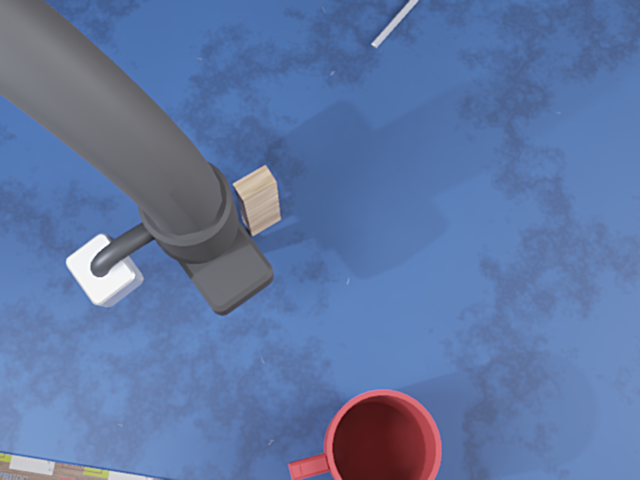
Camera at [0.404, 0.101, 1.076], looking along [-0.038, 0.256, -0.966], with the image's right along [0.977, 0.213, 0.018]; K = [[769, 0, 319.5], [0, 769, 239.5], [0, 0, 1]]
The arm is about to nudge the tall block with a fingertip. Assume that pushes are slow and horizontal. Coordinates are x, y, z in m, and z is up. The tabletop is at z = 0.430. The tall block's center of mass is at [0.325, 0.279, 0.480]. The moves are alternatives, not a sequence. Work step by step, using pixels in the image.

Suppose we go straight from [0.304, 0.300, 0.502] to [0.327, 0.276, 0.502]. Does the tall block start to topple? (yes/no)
Center of mass: [258, 203]
Path: [236, 163] to [258, 197]
The push is 0.072 m up, and the edge of the base is 0.008 m past the center of mass.
Tipping takes table friction over about 0.1, and most tables have more.
Answer: yes

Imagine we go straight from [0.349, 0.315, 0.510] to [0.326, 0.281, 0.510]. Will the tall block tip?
Center of mass: [258, 203]
Path: [296, 154] to [257, 189]
The push is 0.080 m up, and the edge of the base is 0.016 m past the center of mass.
Tipping takes table friction over about 0.2, and most tables have more.
Answer: Yes.
